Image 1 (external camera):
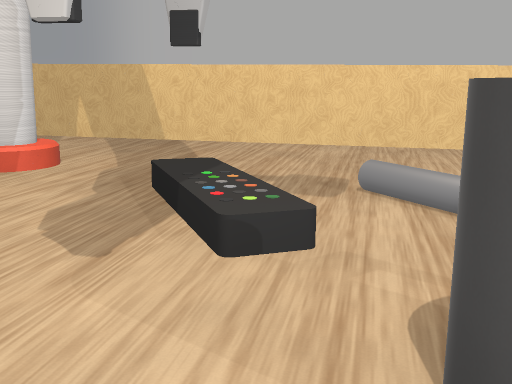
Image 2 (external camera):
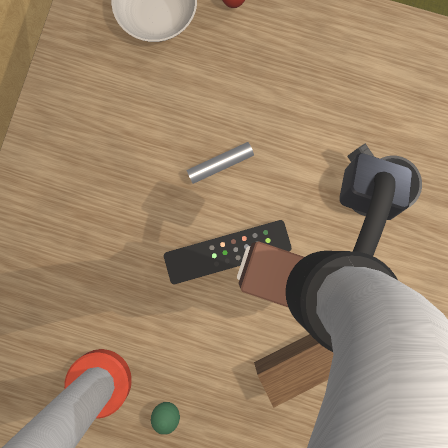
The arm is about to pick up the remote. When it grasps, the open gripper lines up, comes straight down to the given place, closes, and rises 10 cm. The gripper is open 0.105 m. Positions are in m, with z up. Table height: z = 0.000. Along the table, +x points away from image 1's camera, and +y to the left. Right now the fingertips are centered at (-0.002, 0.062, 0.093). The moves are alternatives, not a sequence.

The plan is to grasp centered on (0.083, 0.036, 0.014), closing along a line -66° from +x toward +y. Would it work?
Yes

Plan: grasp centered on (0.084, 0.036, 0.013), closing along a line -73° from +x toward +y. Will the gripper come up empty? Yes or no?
No

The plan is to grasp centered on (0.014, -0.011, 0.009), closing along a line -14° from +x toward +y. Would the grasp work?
No.

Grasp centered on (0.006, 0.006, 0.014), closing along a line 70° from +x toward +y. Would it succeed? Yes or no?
No

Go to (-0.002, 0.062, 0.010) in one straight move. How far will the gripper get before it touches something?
About 0.074 m

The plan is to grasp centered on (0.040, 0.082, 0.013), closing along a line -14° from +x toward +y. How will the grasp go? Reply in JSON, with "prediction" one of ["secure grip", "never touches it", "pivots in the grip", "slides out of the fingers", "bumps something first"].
{"prediction": "bumps something first"}

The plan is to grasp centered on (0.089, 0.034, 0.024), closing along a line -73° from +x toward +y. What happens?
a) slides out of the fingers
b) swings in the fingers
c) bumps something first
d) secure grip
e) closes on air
e

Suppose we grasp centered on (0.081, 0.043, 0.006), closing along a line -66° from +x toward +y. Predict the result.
It's held firmly, and lifts cleanly.

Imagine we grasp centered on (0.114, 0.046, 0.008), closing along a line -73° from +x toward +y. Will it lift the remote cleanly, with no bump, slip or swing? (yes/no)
yes

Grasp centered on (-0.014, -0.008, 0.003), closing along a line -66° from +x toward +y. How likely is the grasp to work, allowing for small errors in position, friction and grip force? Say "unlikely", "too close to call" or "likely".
unlikely

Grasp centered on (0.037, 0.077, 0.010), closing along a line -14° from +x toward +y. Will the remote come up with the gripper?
No.

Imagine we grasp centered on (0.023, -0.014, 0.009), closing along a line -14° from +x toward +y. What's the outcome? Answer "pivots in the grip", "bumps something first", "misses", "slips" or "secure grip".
slips

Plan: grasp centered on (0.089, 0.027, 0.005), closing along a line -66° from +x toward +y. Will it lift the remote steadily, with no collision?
Yes

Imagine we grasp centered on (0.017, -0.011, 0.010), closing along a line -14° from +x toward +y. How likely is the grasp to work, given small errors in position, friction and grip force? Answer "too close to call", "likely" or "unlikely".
unlikely

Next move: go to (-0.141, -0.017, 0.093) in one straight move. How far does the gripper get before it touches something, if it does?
All the way
